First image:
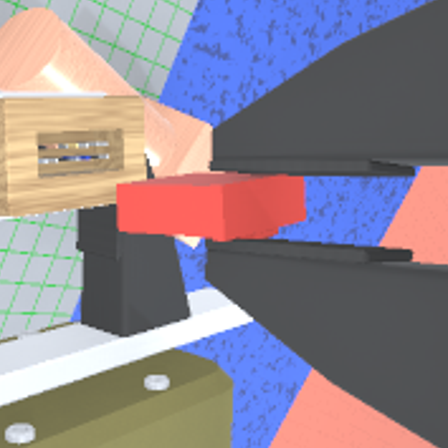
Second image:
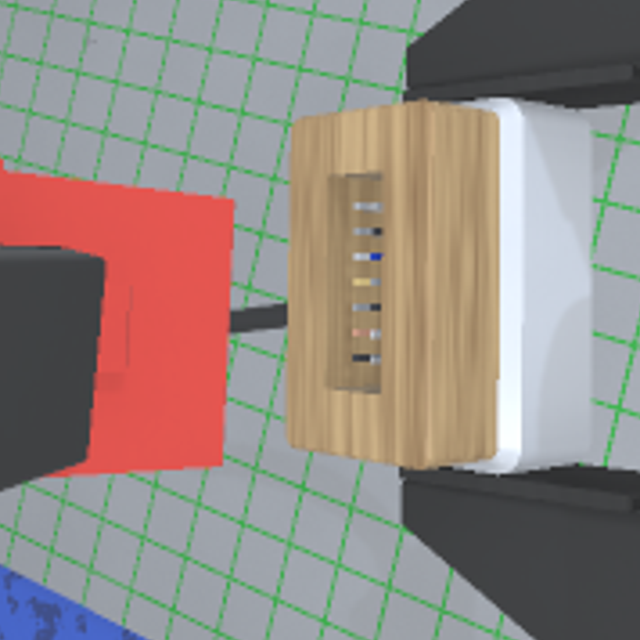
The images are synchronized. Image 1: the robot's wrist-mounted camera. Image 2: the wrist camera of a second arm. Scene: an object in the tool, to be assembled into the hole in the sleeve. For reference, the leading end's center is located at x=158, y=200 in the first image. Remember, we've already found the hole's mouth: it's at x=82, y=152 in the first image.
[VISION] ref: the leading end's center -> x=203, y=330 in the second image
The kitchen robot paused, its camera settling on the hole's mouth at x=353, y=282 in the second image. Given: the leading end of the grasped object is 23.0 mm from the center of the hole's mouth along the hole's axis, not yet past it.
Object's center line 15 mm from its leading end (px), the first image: x=231, y=202
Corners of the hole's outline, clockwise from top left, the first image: x=36, y=132, x=122, y=128, x=124, y=169, x=38, y=178
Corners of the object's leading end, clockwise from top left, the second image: x=183, y=204, x=237, y=199, x=225, y=466, x=170, y=457
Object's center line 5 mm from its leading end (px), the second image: x=149, y=328
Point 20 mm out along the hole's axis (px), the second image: x=180, y=279
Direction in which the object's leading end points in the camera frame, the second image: [0.72, 0.10, 0.69]
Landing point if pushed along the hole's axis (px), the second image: x=409, y=325
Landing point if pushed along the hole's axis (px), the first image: x=68, y=195
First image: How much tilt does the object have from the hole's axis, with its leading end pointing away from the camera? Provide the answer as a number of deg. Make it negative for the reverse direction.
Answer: -2
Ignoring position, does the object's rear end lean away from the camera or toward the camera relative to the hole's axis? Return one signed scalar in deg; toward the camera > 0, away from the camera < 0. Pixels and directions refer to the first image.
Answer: -2
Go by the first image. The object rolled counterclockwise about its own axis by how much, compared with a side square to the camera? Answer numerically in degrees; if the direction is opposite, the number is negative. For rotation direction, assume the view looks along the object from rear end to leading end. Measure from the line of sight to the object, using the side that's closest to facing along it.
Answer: 8
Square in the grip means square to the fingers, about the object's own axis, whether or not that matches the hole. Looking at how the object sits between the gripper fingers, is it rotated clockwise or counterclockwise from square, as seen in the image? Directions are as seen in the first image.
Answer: Counterclockwise
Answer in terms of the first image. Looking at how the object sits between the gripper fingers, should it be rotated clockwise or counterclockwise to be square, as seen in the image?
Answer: Clockwise
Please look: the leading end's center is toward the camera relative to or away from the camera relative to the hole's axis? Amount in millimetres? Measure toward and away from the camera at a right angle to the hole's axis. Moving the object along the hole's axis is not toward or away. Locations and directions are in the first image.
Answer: 3 mm toward
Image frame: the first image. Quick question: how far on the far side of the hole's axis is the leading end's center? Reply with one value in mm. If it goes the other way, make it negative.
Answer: -3
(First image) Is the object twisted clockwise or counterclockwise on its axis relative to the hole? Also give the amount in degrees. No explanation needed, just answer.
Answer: 1° counterclockwise
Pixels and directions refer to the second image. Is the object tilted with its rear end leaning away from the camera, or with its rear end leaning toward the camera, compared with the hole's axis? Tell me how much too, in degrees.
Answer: 0°
